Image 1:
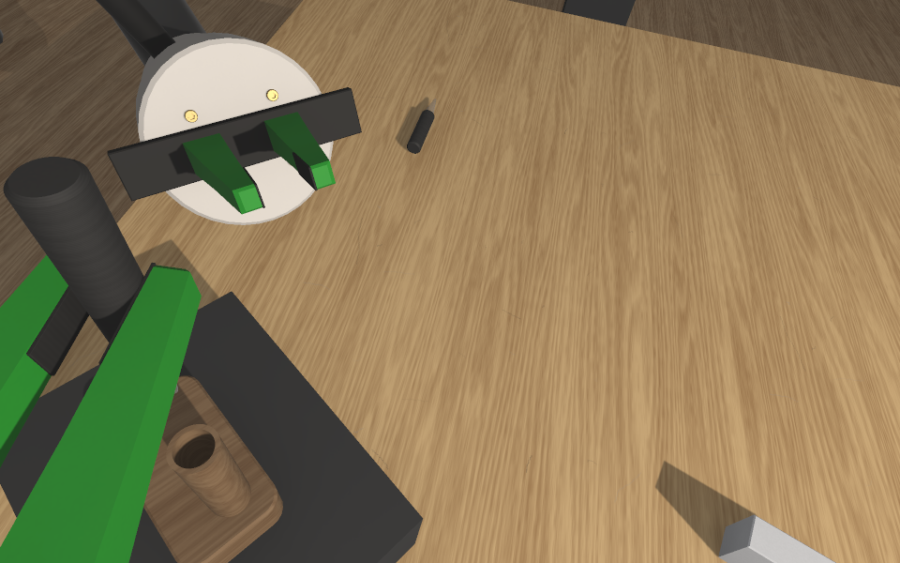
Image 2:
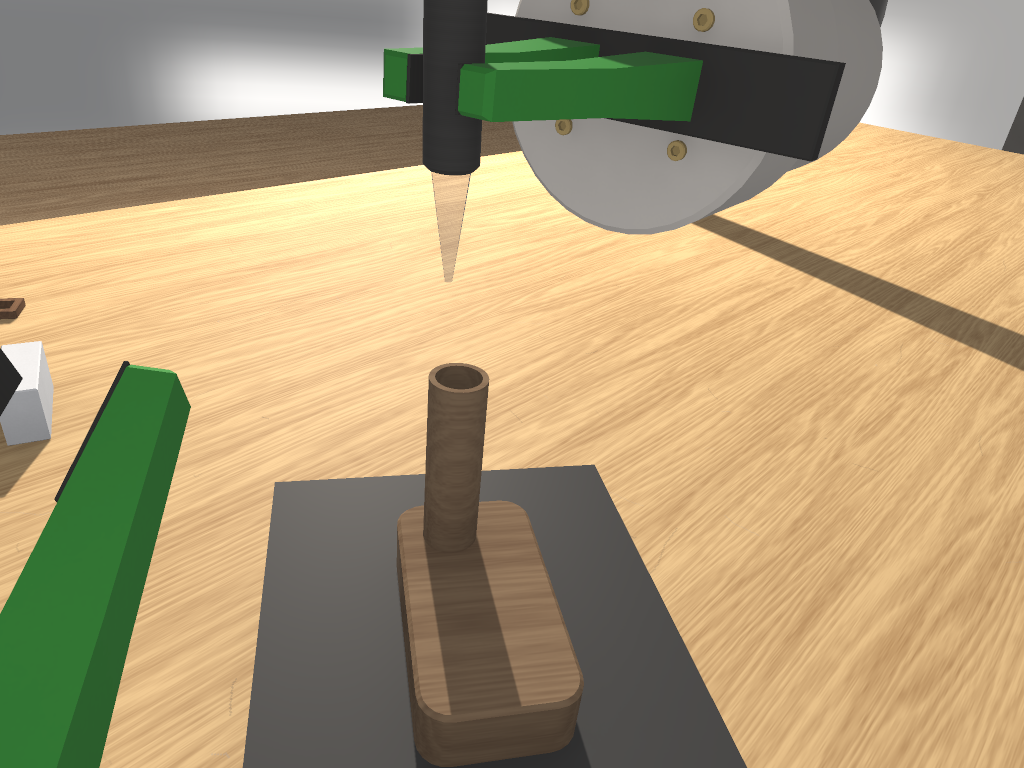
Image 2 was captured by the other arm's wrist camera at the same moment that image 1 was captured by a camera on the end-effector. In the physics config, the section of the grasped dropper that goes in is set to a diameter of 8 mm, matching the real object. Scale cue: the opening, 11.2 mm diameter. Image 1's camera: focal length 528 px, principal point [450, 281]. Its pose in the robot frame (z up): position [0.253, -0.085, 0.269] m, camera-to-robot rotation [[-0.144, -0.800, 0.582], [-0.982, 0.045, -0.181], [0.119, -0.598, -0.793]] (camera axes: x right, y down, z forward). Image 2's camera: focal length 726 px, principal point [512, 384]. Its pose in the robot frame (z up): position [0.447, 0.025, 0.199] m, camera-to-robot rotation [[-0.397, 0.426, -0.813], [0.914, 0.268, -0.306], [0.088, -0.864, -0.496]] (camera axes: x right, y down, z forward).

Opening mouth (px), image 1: [193, 448]
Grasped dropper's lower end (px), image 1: [174, 390]
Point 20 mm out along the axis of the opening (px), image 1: [172, 420]
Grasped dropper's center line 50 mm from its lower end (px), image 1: [94, 258]
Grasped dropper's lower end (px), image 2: [448, 281]
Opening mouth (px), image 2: [459, 377]
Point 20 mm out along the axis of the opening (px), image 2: [463, 298]
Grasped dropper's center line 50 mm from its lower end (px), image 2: [455, 18]
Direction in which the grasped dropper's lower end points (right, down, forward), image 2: [-0.07, 0.85, 0.52]
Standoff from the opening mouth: 25.7 mm
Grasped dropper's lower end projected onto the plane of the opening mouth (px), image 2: [443, 385]
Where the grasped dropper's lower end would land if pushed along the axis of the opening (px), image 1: [201, 429]

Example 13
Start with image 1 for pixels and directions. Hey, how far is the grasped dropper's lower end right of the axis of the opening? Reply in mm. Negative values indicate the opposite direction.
0.5

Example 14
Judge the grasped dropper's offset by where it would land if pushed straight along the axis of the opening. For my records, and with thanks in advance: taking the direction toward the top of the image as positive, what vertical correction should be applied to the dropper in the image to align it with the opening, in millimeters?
-5.5 mm

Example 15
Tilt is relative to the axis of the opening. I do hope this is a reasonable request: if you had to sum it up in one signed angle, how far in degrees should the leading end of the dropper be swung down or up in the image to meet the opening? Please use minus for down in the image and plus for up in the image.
+2°

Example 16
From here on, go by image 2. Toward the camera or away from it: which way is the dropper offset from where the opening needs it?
Toward

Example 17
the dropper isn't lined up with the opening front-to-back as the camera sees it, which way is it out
forward, toward the camera
